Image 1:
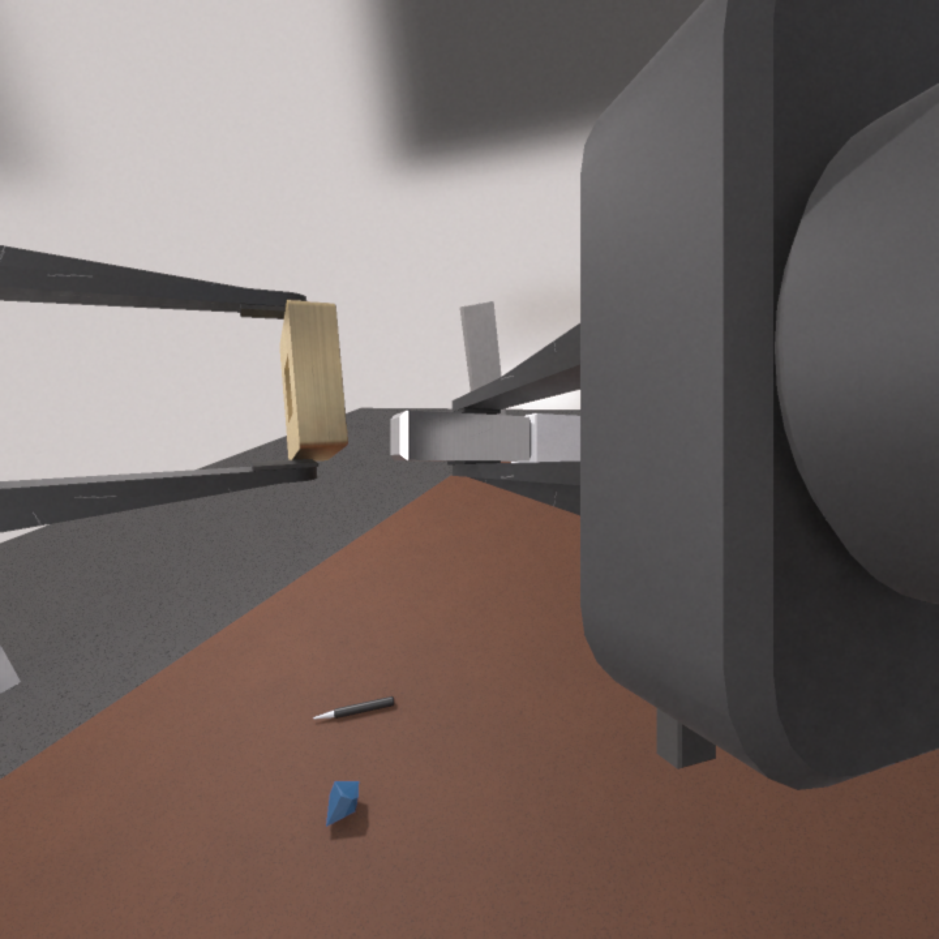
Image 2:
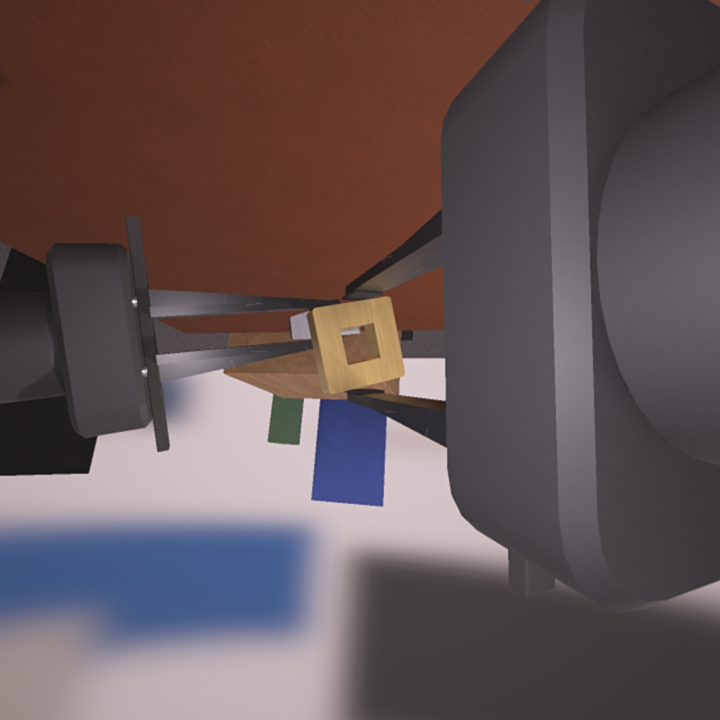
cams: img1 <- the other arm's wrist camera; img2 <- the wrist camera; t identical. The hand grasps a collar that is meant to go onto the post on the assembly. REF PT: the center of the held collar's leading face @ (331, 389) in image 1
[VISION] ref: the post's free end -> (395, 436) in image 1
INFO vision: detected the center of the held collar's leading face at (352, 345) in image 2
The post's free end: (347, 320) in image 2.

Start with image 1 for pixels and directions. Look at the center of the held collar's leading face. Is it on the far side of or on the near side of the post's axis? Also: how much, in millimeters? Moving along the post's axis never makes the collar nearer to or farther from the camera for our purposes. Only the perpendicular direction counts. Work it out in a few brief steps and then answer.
Image 1: leading end at (331, 389), post at (395, 436)
Image 2: leading end at (352, 345), post at (347, 320)
Let g be the gap along the axis, d the offset away from image 1's camera, and s the offset downward in image 1
s ≈ -14.4 mm
In image 1 it looks 20.3 mm out along the axis: 0.96 g + 0.27 d + 0.01 s = 20.3
In image 2 it looks 0.4 mm out along the axis: 0.34 g + 0.93 d + 0.17 s = 0.4
Solving: g = 22.8 mm, d = -5.3 mm
=> 5.3 mm to the near side

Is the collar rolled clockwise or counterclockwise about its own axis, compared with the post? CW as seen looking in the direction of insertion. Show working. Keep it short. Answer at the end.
Across its leading end, its midline runs from (325, 326) to (337, 454)
Matched to the post, that would run from (326, 324) to (336, 454)
So it's rolled about 5° counterclockwise
=> Counterclockwise

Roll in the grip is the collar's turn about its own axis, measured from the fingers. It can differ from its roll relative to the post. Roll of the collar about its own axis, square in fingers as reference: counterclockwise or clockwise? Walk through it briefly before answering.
Across its leading end, its midline runs from (325, 326) to (337, 454)
Square in the fingers, that would run from (327, 323) to (334, 454)
So it's rolled about 11° counterclockwise
=> Counterclockwise

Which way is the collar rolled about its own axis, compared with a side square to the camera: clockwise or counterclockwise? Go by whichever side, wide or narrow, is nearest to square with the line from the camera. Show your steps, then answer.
Across its leading end, its midline runs from (325, 326) to (337, 454)
Square to the camera, that would run from (328, 323) to (334, 454)
So it's rolled about 14° counterclockwise
=> Counterclockwise

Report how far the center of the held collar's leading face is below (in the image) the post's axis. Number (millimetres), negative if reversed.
-14.4

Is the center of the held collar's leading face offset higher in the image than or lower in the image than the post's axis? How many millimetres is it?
14.4 mm higher

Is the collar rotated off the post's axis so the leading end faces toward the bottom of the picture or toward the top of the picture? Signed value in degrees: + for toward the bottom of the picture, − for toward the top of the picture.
-4

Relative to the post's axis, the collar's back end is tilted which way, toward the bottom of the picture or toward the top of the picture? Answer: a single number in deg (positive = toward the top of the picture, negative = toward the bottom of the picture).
-4
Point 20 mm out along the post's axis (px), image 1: (336, 434)
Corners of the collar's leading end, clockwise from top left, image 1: (336, 300), (348, 445), (327, 461), (317, 347)
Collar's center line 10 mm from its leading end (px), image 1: (298, 390)
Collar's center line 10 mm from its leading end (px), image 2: (358, 344)
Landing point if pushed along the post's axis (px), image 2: (338, 344)
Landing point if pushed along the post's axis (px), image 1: (400, 394)

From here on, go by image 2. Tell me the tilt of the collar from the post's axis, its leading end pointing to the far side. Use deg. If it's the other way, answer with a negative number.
0

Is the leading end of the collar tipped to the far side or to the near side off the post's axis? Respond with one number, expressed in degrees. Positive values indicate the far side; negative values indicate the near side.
0
